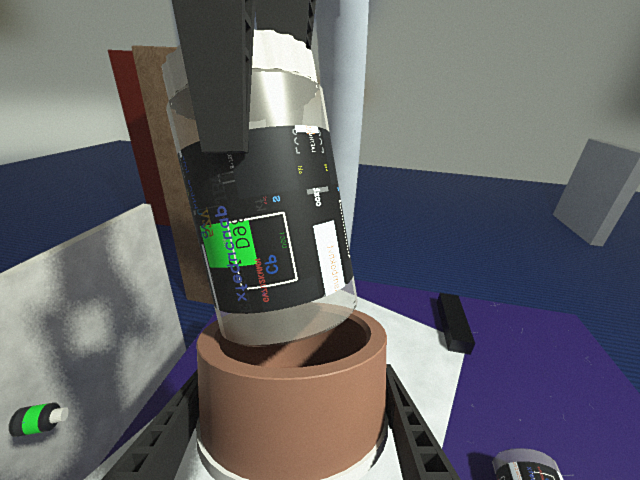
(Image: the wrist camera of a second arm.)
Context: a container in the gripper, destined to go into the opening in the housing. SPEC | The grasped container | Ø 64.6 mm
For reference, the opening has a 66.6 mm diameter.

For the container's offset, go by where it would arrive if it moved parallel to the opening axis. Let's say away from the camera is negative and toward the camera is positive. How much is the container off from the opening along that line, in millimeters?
-4.4 mm
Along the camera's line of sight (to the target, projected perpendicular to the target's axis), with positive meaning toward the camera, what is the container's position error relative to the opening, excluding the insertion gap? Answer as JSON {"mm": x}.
{"mm": -4.4}
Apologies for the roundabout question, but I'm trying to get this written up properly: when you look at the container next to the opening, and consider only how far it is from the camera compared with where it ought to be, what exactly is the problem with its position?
It's too far from the camera
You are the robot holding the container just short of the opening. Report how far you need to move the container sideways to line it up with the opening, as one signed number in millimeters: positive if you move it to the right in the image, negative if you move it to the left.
+1.5 mm
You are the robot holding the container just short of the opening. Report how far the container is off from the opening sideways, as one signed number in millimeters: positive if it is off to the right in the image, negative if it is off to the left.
-1.5 mm
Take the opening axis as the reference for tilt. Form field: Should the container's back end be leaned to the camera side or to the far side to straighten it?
The back end should be leaned 2° to the far side.
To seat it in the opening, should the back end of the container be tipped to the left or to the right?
right
